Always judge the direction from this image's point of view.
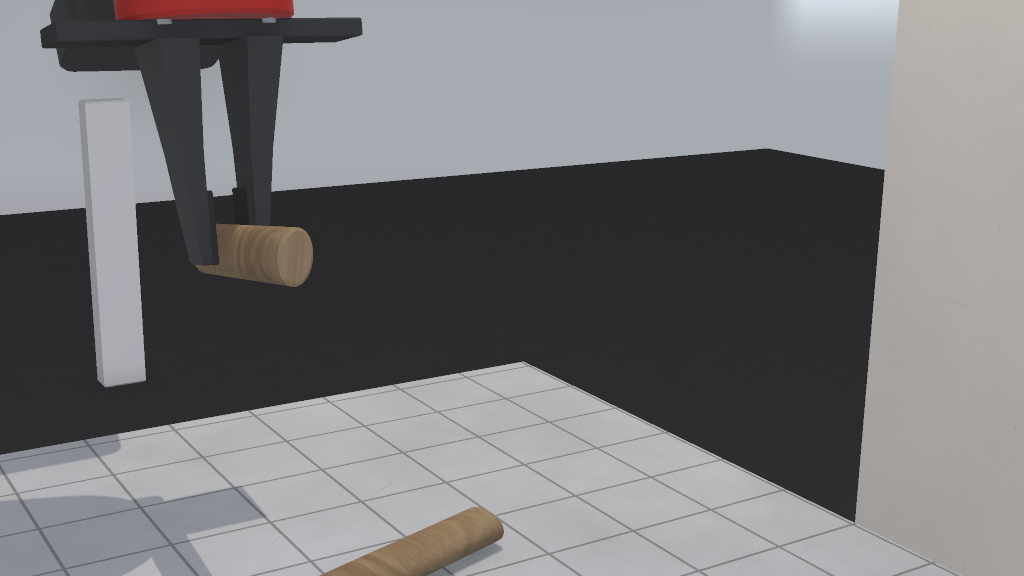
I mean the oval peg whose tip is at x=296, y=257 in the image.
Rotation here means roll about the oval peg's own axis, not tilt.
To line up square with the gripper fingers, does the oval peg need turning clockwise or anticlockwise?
anticlockwise
